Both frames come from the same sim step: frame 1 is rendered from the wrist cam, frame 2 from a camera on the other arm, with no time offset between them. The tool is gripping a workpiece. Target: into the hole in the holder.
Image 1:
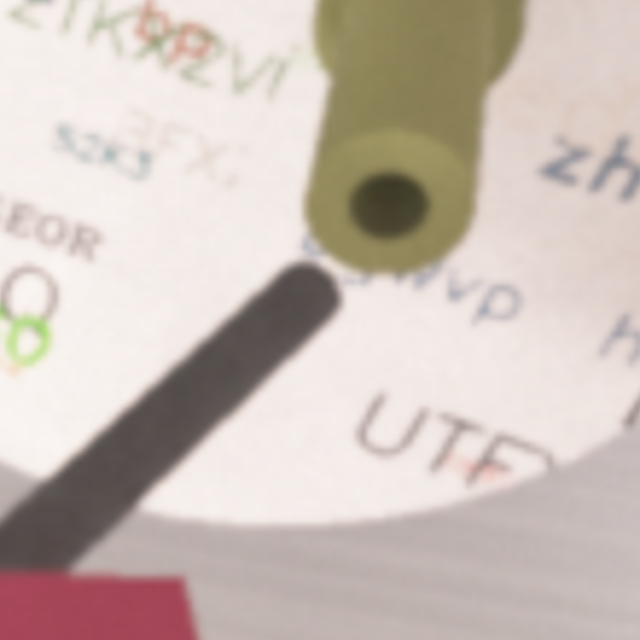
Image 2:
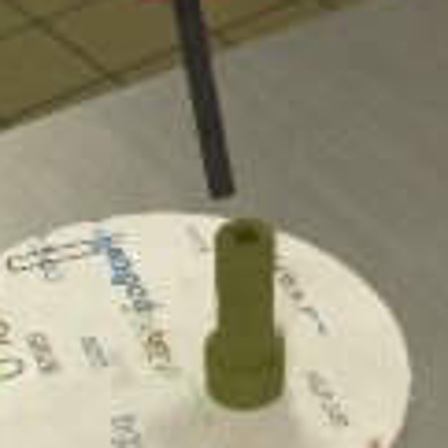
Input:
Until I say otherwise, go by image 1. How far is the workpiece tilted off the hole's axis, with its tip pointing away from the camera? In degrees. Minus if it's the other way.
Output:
3
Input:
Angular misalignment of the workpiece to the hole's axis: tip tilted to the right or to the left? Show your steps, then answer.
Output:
Tip at (308, 293)
20 mm back along its center line: (124, 462)
If it were straight, that would be at (263, 514)
The difference has a component of 146.7 px to the left
At about 20.5 px/mm, that's 146.7 / 20.5 = 7.2 mm
Its back end leans asin(7.2 / 20) = 21° that way, so its tip points to the right
Answer: Right
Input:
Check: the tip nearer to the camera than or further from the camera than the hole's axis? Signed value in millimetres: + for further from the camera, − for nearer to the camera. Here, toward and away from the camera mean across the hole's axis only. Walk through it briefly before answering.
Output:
Image 1: tip at (308, 293), hole at (388, 206)
Image 2: tip at (222, 194), hole at (245, 236)
Let g be the gap along the axis, d the offset away from image 1's camera, and s the offset to the right in image 1
s ≈ -3.5 mm
In image 1 it looks 5.2 mm out along the axis: 0.5 g + 0.86 d + 0.03 s = 5.2
In image 2 it looks 6.5 mm out along the axis: 0.79 g - 0.36 d - 0.5 s = 6.5
Solving: g = 7.0 mm, d = 2.1 mm
Answer: 2.1
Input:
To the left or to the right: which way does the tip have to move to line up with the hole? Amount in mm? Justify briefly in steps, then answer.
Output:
Tip at (308, 293), hole at (388, 206)
Gap along the axis ≈ 7.0 mm
Pushed straight in, it lands at (321, 228)
Its miss has a component of 61.9 px to the left
Scale that way ≈ 17.71 px/mm
Offset = 61.9 / 17.71 = 3.5 mm
Answer: Right, 3.5 mm
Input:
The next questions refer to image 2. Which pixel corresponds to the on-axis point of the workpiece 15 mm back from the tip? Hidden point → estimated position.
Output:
(205, 103)
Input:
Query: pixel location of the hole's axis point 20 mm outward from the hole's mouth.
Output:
(246, 133)
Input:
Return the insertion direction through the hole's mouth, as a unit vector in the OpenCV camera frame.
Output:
[-0.02, 0.76, 0.65]
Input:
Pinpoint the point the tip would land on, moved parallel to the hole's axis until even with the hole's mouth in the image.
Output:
(222, 229)
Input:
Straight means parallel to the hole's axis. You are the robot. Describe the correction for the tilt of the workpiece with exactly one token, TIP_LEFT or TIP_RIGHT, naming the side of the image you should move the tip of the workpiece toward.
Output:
TIP_LEFT
